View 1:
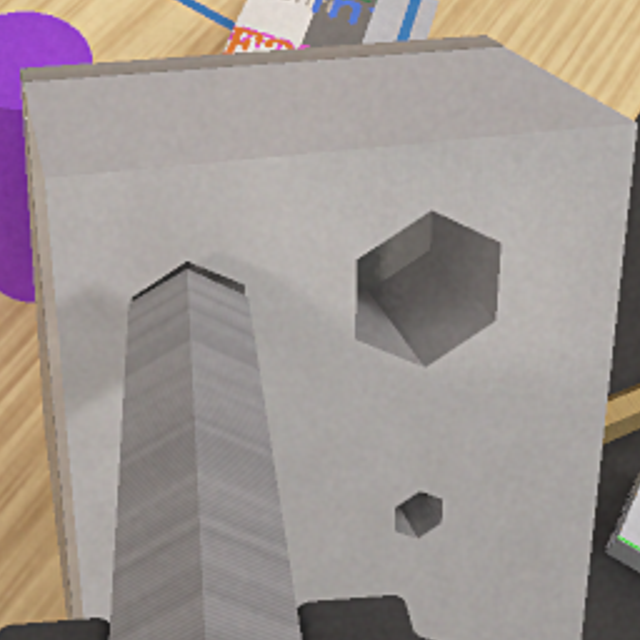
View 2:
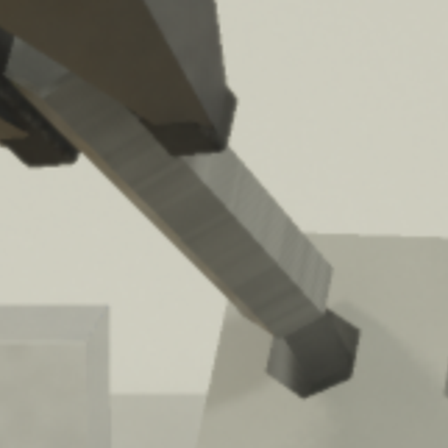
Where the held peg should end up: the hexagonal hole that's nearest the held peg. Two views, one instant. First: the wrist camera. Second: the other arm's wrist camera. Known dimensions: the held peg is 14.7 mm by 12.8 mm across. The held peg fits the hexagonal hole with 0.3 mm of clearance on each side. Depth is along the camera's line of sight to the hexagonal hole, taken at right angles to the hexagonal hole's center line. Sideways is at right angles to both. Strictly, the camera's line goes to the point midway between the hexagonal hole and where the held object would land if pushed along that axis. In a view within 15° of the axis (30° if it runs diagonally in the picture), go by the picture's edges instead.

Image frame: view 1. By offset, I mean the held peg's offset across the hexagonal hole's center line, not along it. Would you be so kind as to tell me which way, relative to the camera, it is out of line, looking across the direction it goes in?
Toward the camera
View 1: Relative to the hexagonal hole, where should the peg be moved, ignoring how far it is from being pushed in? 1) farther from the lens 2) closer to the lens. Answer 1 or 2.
1
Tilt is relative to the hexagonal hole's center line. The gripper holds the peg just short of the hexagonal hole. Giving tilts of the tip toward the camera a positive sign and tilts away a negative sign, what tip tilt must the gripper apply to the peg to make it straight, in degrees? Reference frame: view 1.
+3°
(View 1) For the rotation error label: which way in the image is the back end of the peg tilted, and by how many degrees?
Left, 9°
